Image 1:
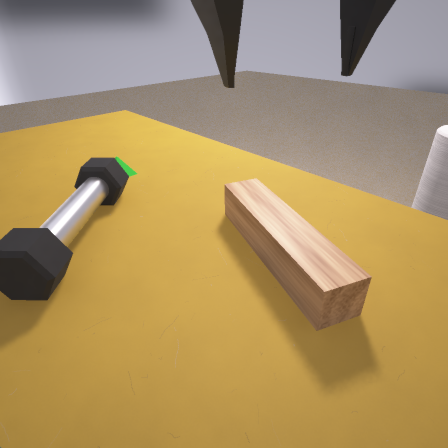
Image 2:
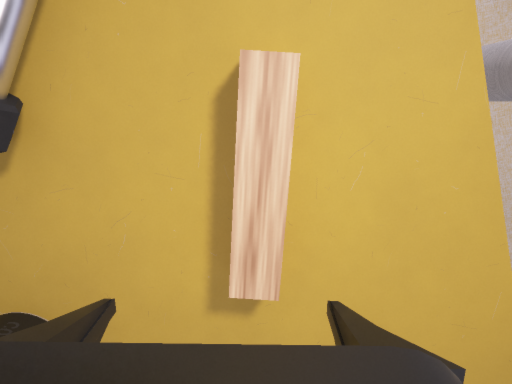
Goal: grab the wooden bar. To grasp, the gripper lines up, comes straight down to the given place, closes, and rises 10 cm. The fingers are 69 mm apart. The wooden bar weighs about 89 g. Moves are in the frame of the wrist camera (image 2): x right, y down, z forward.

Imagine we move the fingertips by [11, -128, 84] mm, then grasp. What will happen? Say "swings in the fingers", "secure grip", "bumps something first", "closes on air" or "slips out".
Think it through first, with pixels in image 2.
Open fingertips: [193, 31] and [315, 30]
Their height above the table: 15 mm
Way in: clear.
Between the pads: nothing. They close 9 mm to the side of it.
Answer: closes on air
